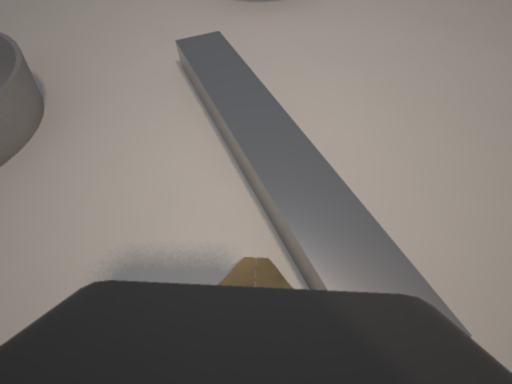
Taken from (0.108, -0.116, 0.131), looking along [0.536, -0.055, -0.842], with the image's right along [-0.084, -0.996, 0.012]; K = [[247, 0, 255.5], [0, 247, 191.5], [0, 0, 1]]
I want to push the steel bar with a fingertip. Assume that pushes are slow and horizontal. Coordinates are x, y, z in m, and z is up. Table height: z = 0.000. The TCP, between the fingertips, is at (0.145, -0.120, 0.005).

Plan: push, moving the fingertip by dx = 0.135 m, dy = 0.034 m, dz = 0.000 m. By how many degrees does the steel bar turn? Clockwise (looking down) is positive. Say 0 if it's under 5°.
0

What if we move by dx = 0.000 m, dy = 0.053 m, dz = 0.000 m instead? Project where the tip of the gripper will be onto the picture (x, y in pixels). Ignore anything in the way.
(150, 272)

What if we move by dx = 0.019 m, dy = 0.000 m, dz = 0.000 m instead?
(253, 230)
